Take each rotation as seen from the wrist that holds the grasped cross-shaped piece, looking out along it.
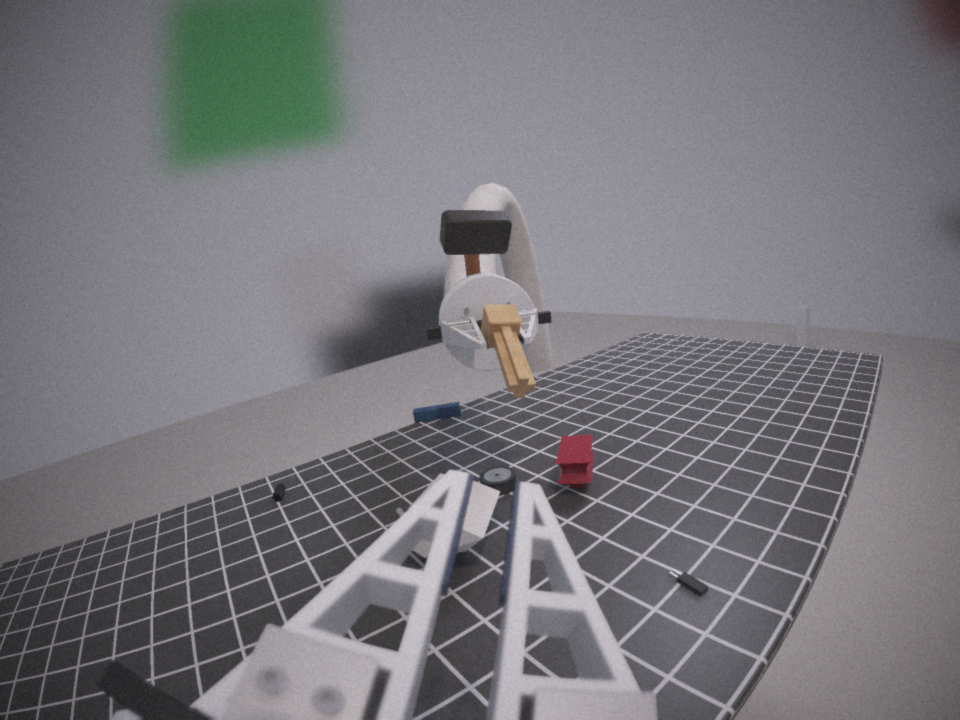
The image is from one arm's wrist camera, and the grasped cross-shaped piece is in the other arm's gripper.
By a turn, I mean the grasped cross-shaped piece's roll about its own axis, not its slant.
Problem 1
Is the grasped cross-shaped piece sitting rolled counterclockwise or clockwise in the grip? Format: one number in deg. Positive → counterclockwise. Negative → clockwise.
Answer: 8
